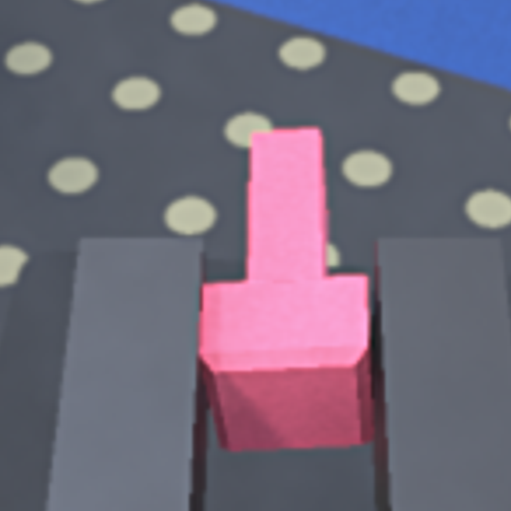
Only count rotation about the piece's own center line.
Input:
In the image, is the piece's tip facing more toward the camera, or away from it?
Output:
Away
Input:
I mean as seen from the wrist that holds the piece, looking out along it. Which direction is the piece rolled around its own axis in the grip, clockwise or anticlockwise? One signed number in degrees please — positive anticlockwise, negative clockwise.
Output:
+5
